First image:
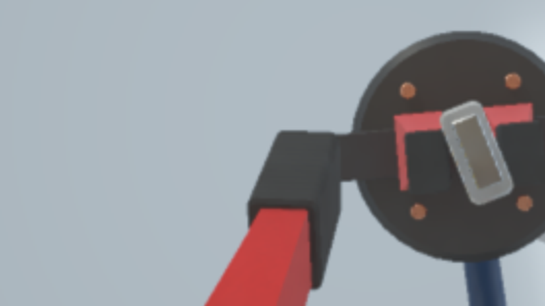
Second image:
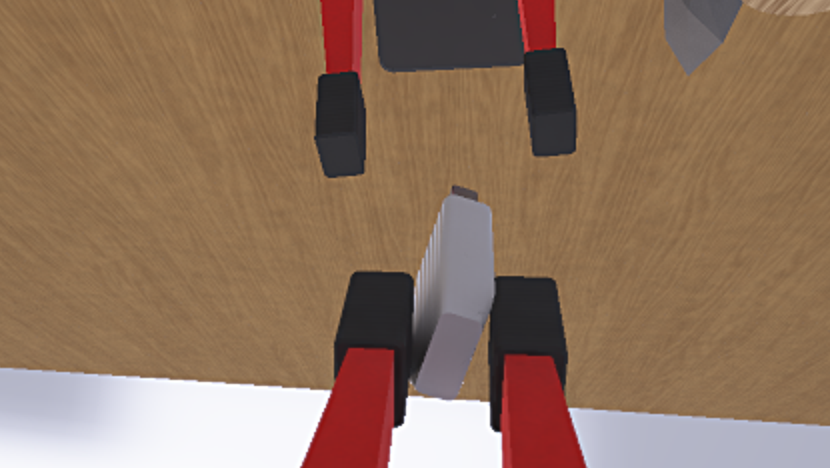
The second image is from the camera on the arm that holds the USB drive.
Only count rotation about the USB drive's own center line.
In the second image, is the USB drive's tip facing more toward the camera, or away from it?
Away
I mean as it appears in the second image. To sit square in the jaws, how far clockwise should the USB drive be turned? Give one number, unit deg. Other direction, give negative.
-17
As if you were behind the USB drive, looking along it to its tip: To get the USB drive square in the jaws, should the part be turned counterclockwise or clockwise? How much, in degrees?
Counterclockwise, 17°
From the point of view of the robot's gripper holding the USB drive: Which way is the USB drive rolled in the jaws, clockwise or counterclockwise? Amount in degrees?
Clockwise, 17°
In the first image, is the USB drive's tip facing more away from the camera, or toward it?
Toward
